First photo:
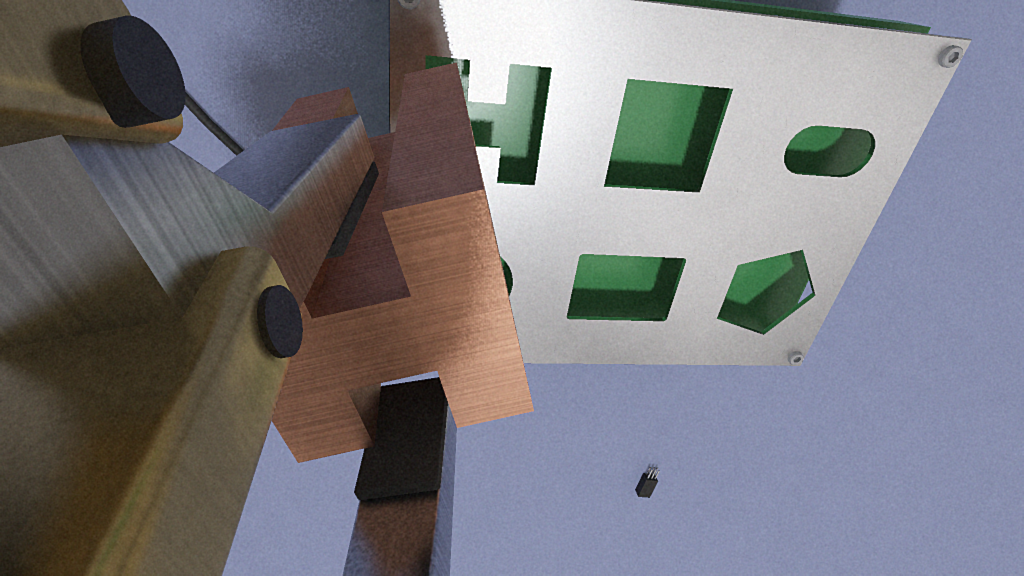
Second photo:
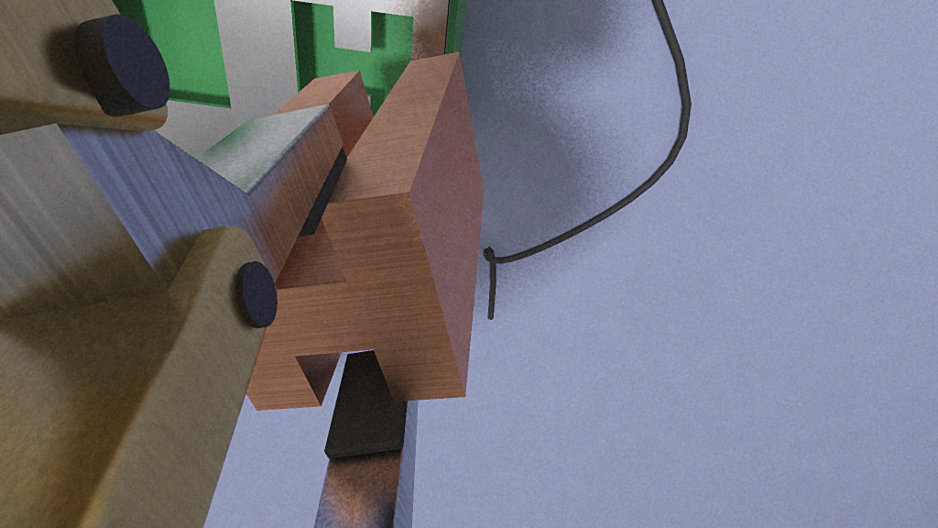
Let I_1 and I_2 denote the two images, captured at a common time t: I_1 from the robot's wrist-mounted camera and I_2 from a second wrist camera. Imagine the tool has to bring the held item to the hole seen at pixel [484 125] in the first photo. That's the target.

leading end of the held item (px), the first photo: [400, 158]
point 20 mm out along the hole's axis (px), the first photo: [490, 146]
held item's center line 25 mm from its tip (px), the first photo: [395, 200]
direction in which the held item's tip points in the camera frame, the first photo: [-0.11, -0.55, 0.83]
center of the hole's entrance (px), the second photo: [353, 72]
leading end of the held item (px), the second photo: [404, 137]
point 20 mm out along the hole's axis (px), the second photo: [335, 90]
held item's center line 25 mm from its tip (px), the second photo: [384, 179]
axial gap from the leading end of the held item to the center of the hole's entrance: 42.1 mm
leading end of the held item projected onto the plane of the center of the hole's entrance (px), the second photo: [425, 90]
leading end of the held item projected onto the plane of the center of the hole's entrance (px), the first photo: [406, 110]

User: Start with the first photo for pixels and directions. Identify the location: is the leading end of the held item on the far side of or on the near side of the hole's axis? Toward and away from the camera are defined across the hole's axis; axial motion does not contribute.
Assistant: near side

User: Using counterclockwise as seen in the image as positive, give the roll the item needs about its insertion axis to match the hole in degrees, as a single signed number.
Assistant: -17

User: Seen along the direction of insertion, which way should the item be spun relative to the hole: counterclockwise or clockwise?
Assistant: It should be spun clockwise.

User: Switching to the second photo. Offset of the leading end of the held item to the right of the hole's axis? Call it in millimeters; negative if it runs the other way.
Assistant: 23.7

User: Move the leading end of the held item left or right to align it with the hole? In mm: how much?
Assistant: 23.7 mm left
